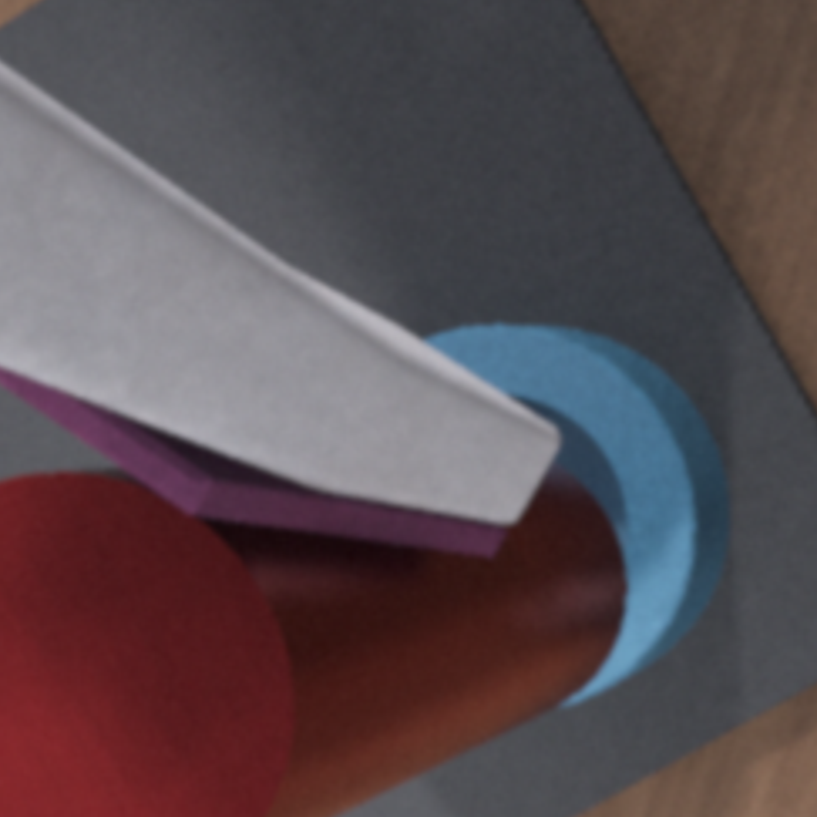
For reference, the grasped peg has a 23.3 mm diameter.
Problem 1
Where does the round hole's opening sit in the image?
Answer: (503, 522)
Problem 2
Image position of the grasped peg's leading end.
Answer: (491, 583)
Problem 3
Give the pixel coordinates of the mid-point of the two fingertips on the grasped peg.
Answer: (317, 653)
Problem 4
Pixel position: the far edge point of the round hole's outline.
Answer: (386, 555)
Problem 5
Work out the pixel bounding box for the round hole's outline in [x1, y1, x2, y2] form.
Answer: [380, 395, 626, 647]
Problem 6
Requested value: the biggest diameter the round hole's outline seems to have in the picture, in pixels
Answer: 258 px
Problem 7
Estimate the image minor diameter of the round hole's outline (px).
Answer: 241 px
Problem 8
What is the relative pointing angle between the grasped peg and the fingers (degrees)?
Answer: 12 degrees
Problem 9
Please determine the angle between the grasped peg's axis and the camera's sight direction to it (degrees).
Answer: 20 degrees
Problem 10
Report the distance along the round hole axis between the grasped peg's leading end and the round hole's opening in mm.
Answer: 20.2 mm
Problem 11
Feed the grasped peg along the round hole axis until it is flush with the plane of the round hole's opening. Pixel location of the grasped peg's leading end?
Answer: (566, 559)
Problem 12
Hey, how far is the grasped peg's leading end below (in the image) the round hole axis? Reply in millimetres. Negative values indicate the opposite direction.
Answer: 4.9
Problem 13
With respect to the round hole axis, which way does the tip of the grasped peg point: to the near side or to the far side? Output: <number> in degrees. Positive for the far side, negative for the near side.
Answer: 1
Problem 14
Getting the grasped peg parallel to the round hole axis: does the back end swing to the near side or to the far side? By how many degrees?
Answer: far side, 1 degree
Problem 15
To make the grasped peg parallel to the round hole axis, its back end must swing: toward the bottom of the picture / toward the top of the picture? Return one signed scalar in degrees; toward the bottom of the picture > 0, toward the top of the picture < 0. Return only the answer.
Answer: 1
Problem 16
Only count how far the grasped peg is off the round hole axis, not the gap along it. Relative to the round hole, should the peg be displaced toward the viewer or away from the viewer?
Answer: Away from the viewer
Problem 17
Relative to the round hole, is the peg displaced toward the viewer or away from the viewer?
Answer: Toward the viewer
